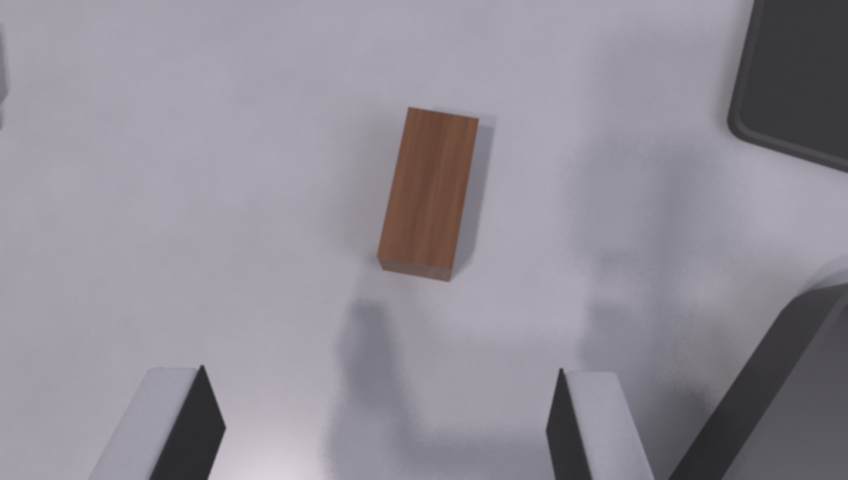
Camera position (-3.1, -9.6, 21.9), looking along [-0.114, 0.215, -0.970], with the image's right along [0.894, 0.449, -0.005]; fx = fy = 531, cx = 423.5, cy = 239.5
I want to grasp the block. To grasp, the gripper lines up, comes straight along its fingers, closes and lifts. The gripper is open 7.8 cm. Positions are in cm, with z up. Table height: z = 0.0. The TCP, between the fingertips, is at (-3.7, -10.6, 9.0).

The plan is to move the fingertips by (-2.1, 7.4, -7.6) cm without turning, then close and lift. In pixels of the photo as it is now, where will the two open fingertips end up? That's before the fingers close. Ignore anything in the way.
(340, 195) and (533, 196)

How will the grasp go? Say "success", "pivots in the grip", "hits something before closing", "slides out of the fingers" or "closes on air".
success

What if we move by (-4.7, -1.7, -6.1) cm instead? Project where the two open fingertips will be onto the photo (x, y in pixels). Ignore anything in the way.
(144, 371) and (368, 373)

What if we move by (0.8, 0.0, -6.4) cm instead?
(305, 399) and (529, 401)

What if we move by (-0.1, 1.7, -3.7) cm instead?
(288, 338) and (542, 340)

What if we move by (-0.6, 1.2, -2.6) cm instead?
(254, 345) and (527, 348)
